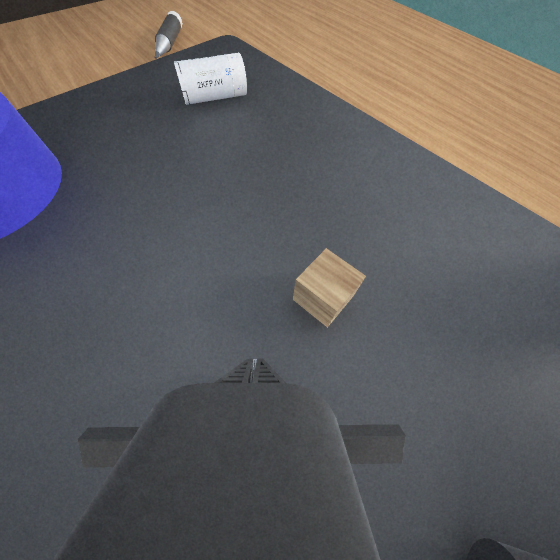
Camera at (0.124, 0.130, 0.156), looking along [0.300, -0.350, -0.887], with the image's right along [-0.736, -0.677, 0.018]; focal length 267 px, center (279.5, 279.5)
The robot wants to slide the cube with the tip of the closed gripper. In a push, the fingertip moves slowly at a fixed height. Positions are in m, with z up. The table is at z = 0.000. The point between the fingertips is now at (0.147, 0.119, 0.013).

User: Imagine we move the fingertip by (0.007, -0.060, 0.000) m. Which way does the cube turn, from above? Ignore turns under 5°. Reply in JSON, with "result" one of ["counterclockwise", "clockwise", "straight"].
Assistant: {"result": "clockwise"}

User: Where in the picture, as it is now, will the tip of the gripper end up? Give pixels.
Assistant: (317, 283)

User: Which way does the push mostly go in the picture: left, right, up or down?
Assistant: up

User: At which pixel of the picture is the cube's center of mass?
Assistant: (326, 288)

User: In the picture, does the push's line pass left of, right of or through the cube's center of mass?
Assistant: Left of it

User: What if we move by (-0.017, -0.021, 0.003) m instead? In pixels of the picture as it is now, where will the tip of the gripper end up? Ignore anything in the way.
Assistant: (307, 359)

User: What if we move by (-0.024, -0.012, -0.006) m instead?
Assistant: (304, 384)
